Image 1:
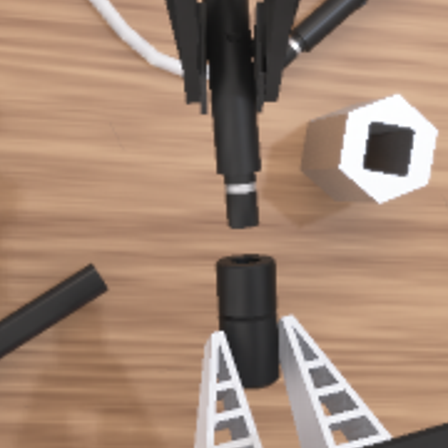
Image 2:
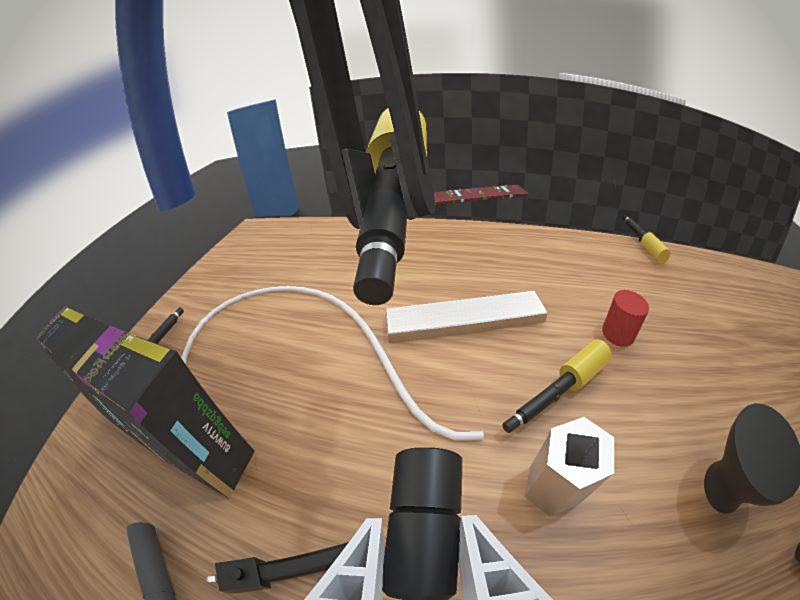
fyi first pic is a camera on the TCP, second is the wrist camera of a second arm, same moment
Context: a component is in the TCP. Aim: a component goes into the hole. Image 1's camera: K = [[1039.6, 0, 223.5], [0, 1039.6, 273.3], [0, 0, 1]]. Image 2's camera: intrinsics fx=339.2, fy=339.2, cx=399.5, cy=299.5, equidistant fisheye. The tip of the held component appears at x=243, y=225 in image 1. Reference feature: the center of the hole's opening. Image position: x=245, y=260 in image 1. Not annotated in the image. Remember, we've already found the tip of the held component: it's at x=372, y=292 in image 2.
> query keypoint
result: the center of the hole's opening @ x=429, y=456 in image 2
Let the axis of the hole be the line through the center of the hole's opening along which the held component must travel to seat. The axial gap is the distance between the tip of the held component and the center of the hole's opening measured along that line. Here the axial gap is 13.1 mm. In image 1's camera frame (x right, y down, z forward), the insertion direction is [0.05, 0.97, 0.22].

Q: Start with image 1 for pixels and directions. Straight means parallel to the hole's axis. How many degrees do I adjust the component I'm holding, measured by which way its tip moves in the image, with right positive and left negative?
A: -2°
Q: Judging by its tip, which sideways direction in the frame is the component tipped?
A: Right
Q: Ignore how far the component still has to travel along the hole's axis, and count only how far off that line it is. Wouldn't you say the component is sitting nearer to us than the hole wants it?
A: Yes
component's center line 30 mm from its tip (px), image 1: x=229, y=53
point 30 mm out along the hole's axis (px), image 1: x=238, y=116
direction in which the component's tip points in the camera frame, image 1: [0.08, 0.97, 0.23]
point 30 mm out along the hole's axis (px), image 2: x=435, y=332
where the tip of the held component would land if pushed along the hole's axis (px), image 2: x=356, y=374
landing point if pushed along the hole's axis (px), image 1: x=246, y=297
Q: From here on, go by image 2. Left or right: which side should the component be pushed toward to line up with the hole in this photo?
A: right
